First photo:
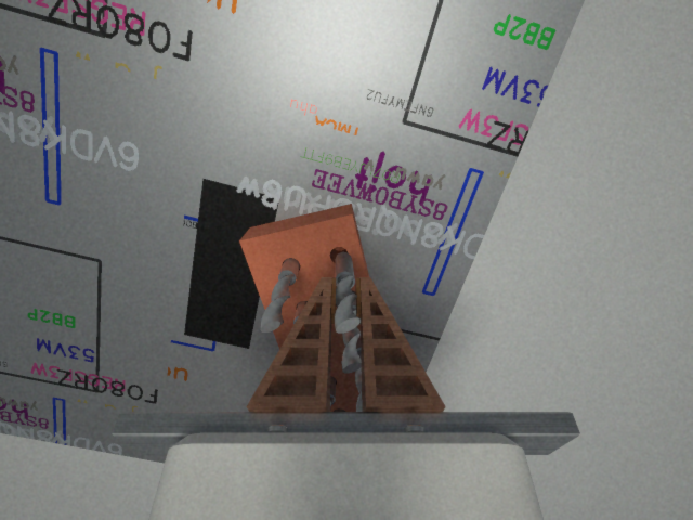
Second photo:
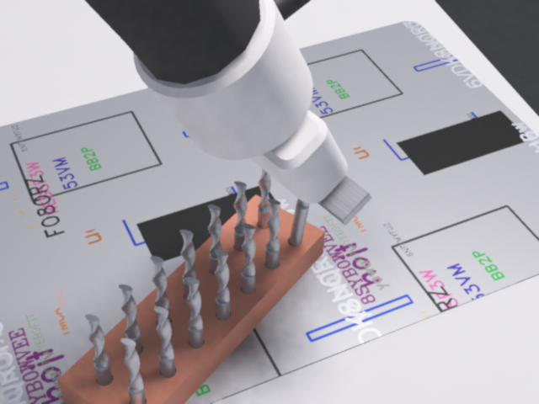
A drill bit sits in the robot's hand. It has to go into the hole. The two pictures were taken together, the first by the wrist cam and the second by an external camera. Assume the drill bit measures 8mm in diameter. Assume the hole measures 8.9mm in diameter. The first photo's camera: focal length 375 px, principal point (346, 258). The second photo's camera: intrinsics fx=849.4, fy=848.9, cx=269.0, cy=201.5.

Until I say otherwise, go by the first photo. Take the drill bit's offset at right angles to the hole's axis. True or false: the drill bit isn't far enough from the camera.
False
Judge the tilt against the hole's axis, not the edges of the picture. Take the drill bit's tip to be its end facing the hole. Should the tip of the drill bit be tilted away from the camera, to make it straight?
No
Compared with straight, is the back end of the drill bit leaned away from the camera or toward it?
Toward the camera
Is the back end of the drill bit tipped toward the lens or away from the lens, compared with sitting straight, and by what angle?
Toward the lens, 6.7°
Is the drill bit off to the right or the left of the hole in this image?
The right
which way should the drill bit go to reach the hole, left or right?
left
